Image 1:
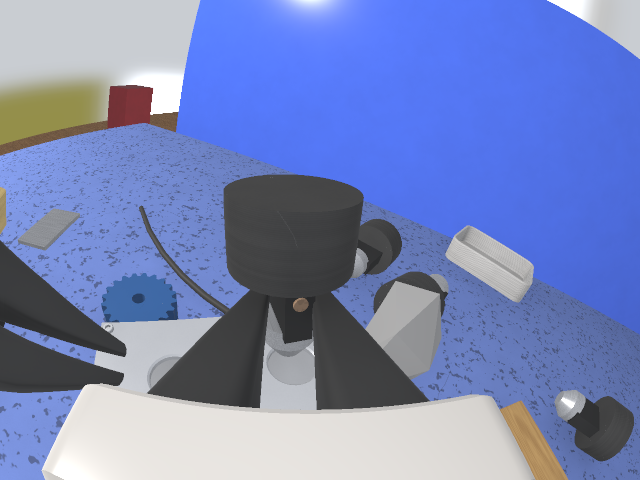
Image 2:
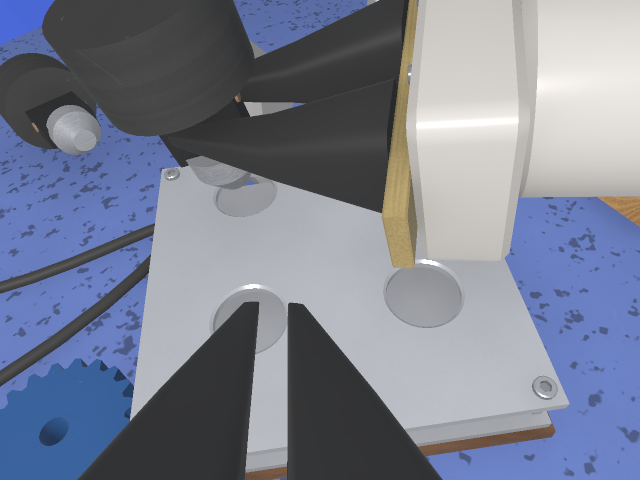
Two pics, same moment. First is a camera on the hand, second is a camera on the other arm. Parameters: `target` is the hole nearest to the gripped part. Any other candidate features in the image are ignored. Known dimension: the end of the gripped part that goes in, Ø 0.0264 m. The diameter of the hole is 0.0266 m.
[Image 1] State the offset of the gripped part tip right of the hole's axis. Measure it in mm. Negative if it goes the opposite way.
-3.9
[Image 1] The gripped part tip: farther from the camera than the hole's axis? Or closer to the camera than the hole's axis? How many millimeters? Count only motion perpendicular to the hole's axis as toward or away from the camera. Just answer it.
Closer, 0.6 mm
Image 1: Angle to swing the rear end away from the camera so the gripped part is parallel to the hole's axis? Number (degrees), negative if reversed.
-7
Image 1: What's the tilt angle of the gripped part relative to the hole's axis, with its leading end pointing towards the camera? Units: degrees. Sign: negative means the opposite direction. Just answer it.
+7
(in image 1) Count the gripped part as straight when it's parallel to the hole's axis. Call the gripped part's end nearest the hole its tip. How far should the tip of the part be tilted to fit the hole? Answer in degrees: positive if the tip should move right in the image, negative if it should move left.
-6°
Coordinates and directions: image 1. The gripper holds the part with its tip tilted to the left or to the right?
The tip is tilted to the right.
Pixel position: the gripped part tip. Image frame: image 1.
(288, 348)
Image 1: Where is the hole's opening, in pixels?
(293, 362)
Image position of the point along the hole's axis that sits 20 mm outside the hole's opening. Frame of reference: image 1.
(297, 339)
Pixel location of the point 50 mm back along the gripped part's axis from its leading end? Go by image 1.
(290, 260)
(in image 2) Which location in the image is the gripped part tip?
(236, 177)
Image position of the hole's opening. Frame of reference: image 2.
(245, 192)
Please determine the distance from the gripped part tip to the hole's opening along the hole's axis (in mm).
12.8 mm
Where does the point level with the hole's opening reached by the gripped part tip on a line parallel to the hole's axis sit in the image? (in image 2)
(243, 198)
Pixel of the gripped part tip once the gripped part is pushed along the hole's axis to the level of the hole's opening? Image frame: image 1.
(285, 362)
